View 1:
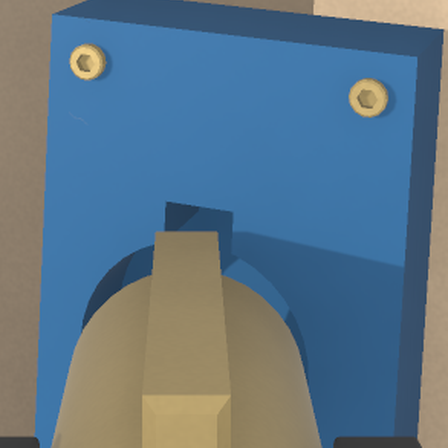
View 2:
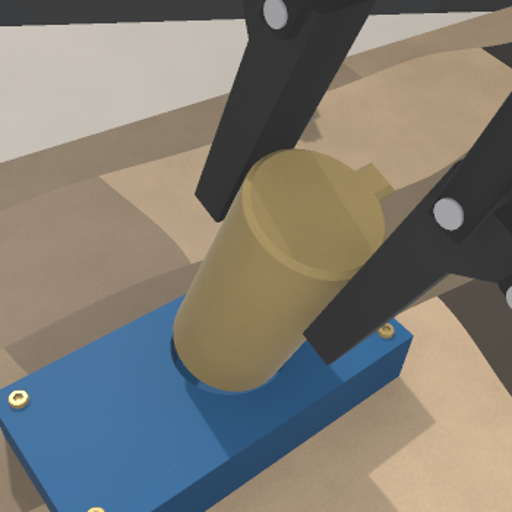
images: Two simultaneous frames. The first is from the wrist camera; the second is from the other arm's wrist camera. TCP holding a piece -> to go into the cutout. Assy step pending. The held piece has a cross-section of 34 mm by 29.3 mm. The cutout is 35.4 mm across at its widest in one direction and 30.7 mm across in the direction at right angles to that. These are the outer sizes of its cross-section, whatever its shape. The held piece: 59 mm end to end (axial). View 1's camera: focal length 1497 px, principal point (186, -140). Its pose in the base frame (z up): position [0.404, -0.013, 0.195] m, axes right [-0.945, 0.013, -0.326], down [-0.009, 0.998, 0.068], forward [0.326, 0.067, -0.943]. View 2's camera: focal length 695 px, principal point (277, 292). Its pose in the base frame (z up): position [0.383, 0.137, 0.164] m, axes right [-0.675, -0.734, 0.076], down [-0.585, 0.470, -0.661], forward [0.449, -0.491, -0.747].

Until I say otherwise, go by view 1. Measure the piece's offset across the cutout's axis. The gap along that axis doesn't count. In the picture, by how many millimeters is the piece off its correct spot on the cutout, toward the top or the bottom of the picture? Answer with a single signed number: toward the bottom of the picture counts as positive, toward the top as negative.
+1.2 mm

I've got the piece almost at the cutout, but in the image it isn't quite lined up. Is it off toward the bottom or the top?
bottom

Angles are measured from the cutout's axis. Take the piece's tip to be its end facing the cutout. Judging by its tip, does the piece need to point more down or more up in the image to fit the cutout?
up

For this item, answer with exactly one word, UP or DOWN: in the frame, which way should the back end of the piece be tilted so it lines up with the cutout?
DOWN

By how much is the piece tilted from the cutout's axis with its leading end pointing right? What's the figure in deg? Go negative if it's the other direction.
-19

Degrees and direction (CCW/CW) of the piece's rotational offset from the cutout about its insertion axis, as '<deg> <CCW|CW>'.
4 CCW

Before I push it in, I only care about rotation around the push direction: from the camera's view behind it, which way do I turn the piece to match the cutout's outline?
Clockwise

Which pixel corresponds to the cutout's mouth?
(191, 359)

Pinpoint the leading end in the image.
(186, 384)

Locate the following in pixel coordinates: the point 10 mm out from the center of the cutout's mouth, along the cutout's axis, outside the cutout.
(164, 391)

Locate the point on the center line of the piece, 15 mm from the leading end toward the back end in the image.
(186, 430)

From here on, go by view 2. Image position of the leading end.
(228, 338)

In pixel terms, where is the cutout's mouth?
(229, 345)

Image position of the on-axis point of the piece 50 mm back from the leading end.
(301, 234)

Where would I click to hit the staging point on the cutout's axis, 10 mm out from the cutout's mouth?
(230, 320)

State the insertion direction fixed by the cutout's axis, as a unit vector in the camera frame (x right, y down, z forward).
[-0.08, 0.66, 0.75]

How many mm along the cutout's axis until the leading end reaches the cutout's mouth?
4.6 mm

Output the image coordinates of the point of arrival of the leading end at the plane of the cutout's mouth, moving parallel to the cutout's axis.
(228, 349)

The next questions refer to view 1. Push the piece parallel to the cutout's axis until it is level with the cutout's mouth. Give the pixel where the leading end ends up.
(198, 370)
